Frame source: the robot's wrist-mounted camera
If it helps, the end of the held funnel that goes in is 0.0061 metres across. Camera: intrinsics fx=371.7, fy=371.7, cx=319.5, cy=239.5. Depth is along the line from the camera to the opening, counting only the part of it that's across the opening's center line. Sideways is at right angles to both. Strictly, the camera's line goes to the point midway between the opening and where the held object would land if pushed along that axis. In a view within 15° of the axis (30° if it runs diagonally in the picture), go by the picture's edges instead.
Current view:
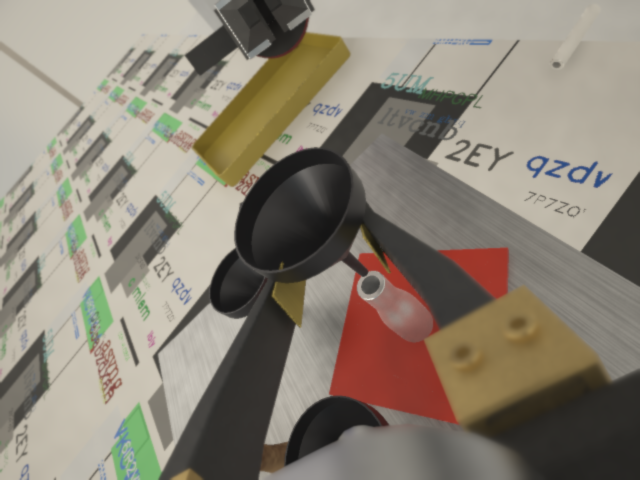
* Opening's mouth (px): [370, 284]
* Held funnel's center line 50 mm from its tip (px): [310, 225]
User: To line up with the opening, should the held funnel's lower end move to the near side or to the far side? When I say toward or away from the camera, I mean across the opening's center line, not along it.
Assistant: Near side
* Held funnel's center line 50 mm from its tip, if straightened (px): [308, 222]
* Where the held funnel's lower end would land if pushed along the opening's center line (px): [371, 279]
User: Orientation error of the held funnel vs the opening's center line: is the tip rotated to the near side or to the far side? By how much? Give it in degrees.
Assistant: Far side, 3°
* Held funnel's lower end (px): [364, 272]
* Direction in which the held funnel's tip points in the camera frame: [0.52, 0.45, 0.73]
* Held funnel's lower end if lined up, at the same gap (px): [362, 278]
